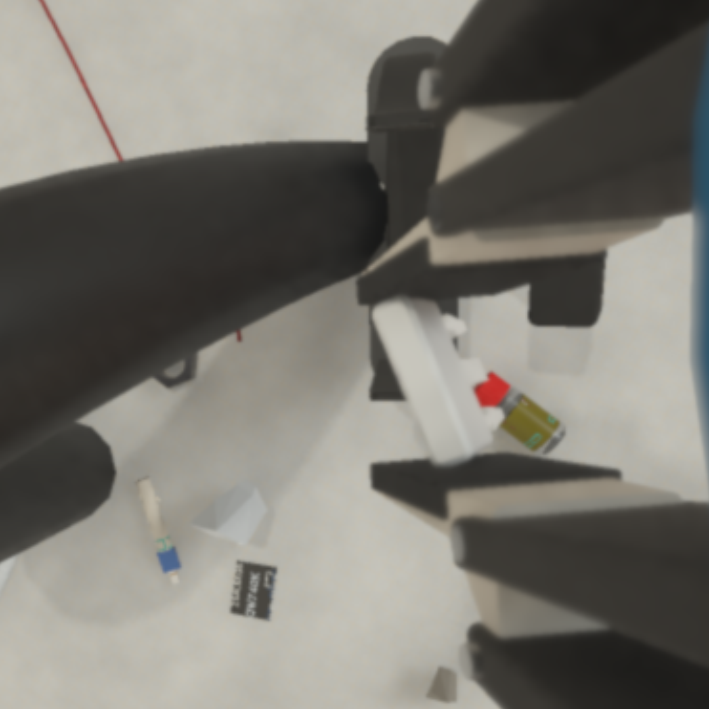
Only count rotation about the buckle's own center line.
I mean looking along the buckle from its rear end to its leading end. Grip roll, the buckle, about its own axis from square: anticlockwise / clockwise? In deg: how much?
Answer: Anticlockwise, 18°
